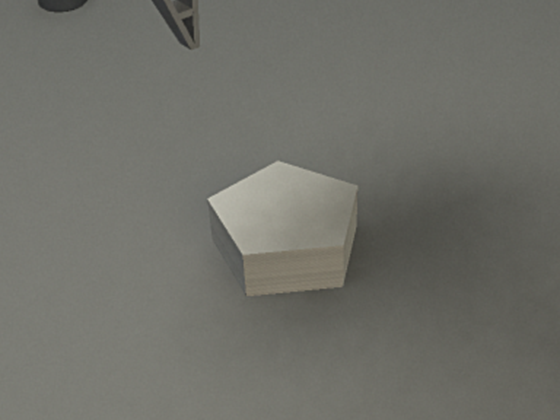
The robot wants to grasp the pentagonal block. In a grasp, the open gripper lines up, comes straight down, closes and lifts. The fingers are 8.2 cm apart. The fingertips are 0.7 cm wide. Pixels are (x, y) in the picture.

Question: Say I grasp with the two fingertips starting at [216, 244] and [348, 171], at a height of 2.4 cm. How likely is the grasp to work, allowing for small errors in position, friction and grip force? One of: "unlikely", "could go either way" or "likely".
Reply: could go either way
